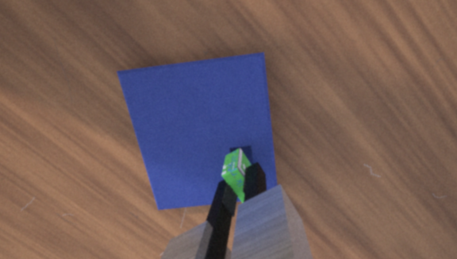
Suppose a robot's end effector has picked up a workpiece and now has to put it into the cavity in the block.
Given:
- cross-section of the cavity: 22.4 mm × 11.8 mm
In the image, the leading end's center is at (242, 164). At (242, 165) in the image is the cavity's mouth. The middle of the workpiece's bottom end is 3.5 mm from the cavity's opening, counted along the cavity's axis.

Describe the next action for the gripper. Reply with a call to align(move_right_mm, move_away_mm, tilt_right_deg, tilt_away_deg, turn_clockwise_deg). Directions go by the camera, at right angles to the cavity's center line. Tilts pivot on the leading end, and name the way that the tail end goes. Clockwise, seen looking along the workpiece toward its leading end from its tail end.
align(0.4, 1.8, -3, -8, 23)

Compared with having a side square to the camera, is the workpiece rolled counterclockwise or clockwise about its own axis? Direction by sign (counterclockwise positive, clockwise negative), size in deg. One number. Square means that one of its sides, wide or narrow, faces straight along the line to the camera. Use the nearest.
35

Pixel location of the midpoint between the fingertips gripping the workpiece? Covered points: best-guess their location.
(242, 178)

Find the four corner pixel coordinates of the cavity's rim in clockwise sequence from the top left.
(230, 148), (250, 146), (255, 181), (235, 183)

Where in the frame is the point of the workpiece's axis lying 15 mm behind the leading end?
(241, 178)

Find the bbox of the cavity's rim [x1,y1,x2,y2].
[230, 146, 255, 183]

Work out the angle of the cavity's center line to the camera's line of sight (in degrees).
21

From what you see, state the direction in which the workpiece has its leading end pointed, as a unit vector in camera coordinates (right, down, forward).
[-0.02, -0.47, 0.88]

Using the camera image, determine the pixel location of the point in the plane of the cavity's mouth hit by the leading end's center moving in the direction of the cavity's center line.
(242, 162)

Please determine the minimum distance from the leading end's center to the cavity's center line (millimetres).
1.8
